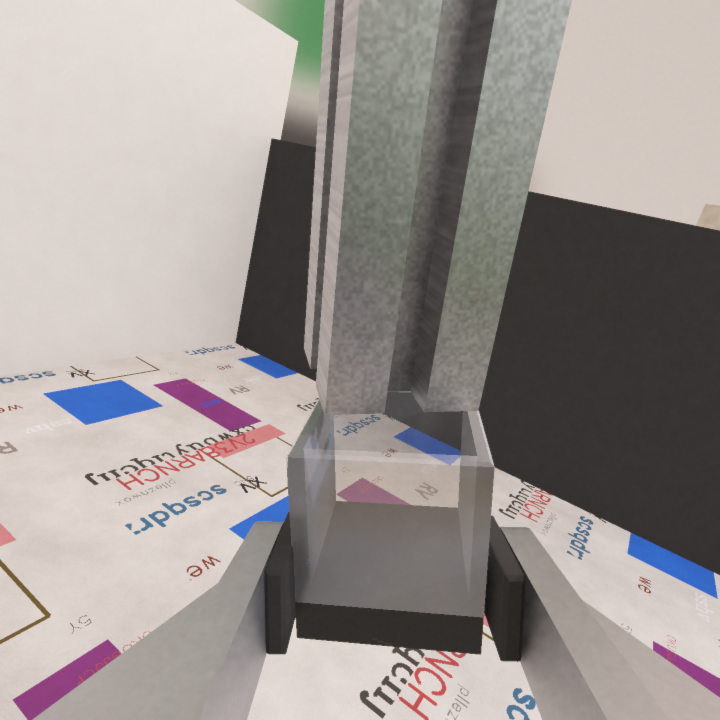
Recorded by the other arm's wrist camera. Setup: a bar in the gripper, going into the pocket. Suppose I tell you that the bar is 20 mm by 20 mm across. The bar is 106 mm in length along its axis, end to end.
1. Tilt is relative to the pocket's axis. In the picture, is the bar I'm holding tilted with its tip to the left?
Yes
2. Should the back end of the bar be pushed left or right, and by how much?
Left, 7°
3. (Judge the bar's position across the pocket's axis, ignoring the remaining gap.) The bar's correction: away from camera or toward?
Toward the camera.
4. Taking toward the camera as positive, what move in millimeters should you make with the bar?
3.7 mm
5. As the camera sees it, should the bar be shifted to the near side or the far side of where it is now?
the near side
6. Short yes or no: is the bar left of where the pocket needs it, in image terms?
Yes
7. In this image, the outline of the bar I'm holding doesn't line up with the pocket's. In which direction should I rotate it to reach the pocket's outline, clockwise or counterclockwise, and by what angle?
Clockwise, 20°.
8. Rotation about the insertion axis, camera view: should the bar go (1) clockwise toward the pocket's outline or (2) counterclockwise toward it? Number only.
1
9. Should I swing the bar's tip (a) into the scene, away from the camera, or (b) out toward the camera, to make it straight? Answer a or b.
b
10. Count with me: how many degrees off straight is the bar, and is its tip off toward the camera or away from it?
7 degrees, away from the camera.
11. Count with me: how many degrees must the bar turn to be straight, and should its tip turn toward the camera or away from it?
7 degrees, toward the camera.
